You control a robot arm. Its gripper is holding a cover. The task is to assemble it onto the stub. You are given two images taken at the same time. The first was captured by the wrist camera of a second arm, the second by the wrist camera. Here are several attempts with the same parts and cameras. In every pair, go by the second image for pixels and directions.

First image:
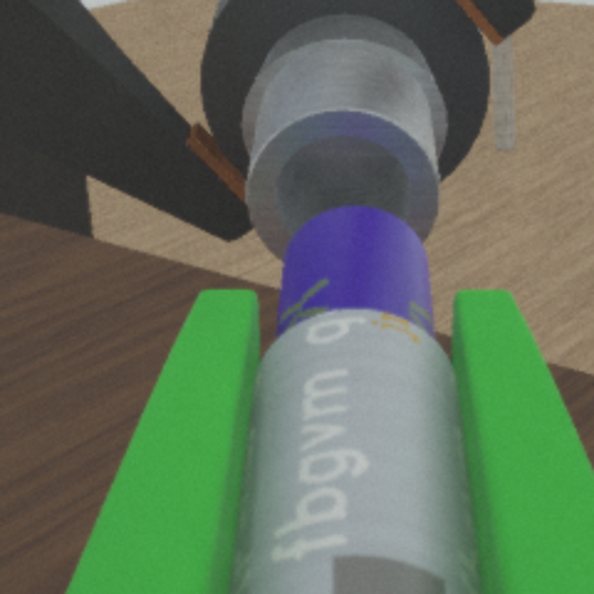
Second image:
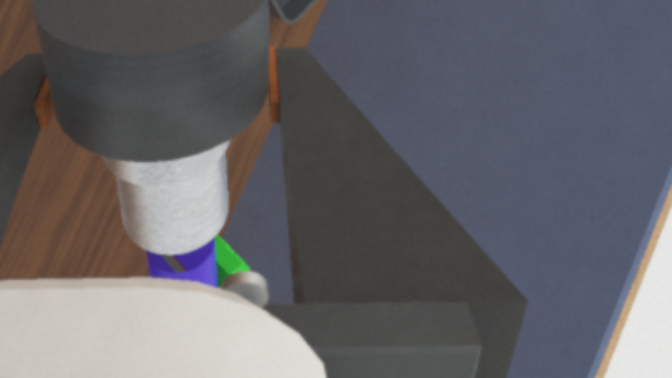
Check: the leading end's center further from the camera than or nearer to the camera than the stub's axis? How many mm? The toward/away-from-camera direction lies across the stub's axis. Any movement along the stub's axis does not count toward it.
Nearer, 3 mm
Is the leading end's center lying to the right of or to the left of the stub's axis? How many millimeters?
0 mm
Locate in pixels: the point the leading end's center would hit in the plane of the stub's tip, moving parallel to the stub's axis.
(180, 251)

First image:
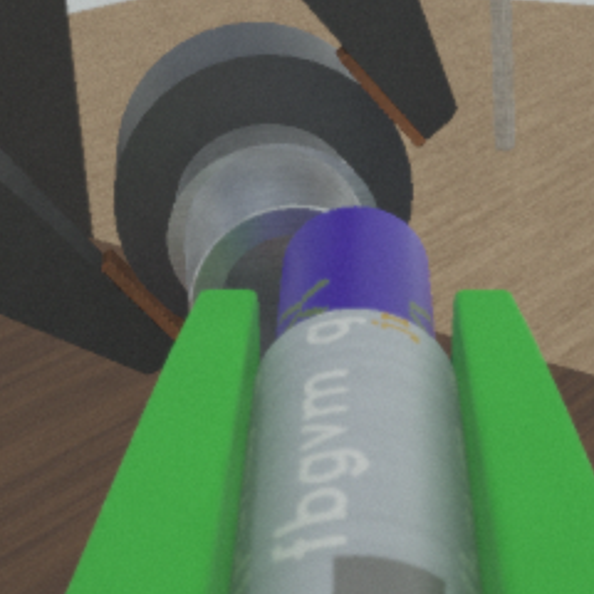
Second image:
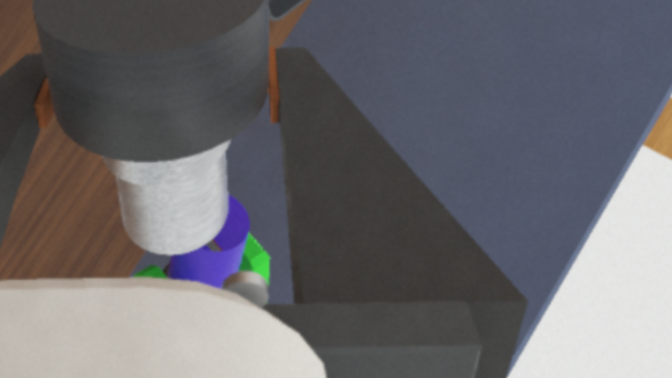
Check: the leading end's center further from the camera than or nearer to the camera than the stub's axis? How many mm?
Nearer, 1 mm
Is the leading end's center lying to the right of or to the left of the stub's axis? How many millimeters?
Left, 10 mm
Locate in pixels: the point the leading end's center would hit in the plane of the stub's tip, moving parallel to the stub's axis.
(174, 216)

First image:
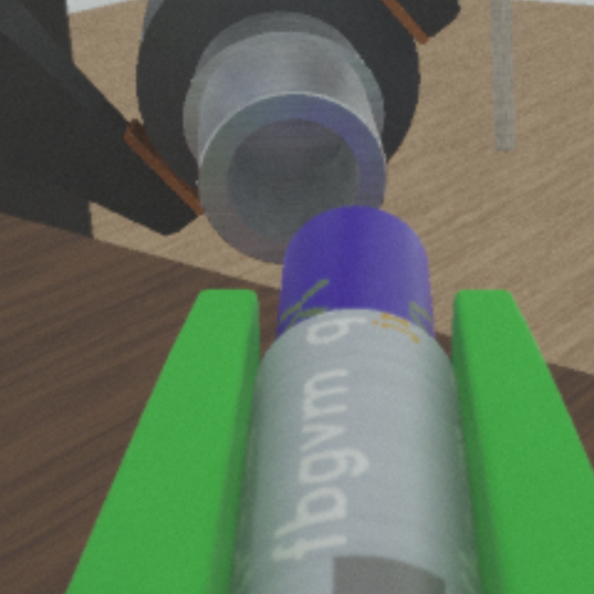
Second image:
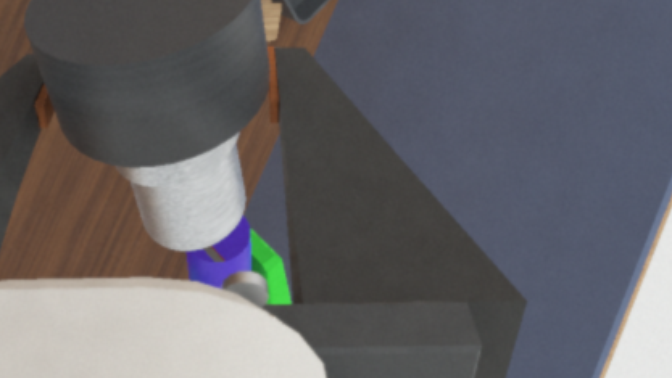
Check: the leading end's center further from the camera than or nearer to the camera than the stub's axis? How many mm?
Nearer, 7 mm
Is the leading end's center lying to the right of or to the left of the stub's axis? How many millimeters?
Left, 5 mm
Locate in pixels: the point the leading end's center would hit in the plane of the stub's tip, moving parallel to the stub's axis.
(198, 257)
